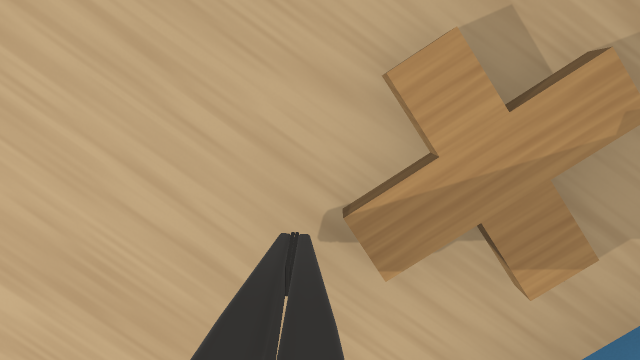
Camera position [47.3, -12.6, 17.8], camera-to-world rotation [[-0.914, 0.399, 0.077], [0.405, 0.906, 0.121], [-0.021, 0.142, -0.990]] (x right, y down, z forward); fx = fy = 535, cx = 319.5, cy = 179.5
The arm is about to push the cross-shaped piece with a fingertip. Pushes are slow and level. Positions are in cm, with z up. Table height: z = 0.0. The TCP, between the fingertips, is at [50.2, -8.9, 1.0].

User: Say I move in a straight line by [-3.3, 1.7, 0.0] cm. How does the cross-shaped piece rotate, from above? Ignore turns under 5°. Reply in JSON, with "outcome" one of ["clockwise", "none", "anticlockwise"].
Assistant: {"outcome": "anticlockwise"}

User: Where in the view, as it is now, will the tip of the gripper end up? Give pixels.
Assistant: [408, 253]

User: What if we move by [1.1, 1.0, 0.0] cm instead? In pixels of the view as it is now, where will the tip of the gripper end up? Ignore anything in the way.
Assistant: [276, 285]

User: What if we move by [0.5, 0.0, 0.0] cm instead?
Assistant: [279, 252]

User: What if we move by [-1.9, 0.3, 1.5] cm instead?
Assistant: [353, 242]
